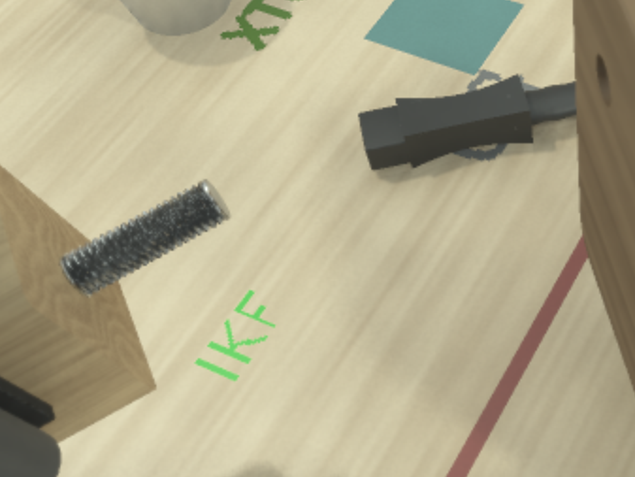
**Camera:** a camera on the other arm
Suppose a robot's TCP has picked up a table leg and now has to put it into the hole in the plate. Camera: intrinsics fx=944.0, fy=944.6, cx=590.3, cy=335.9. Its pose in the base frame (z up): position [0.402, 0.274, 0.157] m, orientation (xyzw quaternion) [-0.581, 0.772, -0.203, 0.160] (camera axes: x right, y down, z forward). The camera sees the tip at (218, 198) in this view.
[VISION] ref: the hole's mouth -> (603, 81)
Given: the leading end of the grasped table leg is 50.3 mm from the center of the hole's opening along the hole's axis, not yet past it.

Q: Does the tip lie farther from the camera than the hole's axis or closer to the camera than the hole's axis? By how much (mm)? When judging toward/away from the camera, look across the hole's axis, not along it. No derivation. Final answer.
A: farther, 5.5 mm

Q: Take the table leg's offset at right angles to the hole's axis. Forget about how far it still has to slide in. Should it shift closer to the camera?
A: Yes

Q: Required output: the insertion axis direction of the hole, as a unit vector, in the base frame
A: [0.00, -1.00, 0.00]

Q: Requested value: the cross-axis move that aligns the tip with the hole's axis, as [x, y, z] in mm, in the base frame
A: [-0.9, 0.0, 6.6]

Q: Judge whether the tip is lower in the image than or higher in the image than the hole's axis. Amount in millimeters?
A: lower, 3.9 mm

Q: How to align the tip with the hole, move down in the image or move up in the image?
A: up

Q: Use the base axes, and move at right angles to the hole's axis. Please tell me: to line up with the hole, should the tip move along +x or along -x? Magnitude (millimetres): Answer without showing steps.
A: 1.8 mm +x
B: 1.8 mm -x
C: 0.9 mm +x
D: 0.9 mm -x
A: D

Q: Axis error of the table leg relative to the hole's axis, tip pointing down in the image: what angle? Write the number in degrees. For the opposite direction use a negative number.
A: -16.0

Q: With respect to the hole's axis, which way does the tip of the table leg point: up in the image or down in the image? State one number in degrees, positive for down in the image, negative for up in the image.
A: -16.0
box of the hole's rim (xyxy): [596, 53, 611, 107]
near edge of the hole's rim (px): (608, 79)
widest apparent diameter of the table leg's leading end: 48 px
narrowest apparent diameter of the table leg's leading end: 7 px
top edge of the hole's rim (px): (598, 54)
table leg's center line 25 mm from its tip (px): (36, 297)
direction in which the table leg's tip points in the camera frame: [0.86, -0.50, 0.10]
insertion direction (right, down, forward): [0.96, -0.24, 0.13]
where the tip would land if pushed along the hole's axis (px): (601, 113)
